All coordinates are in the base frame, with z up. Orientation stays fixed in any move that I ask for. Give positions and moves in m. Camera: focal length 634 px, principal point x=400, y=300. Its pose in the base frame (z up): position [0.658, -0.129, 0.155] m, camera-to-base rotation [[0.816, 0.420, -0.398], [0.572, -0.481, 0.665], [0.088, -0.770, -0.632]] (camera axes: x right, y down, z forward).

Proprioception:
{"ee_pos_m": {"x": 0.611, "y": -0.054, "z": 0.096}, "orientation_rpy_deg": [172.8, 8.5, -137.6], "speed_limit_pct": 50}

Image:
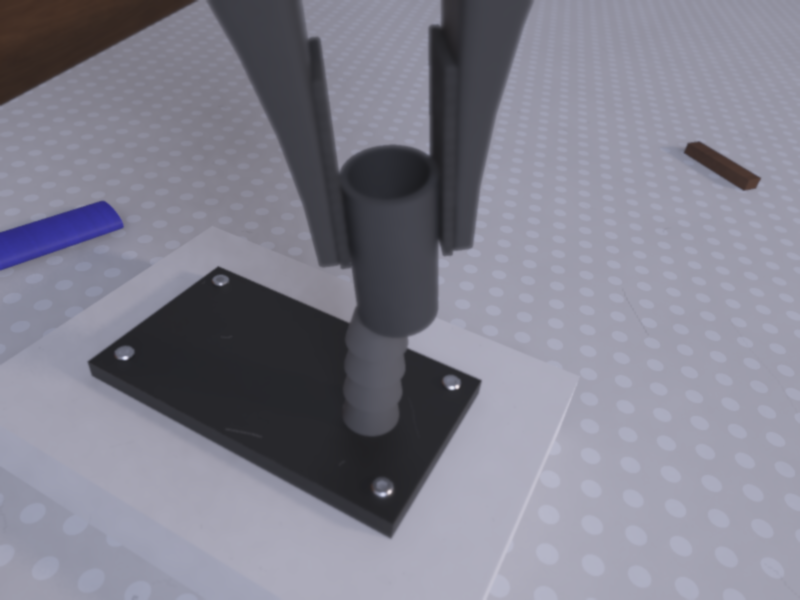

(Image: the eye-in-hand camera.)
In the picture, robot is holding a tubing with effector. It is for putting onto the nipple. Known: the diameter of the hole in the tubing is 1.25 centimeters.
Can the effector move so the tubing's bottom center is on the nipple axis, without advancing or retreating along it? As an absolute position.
{"x": 0.608, "y": -0.056, "z": 0.096}

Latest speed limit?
50%

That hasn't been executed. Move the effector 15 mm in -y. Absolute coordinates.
{"x": 0.611, "y": -0.069, "z": 0.096}
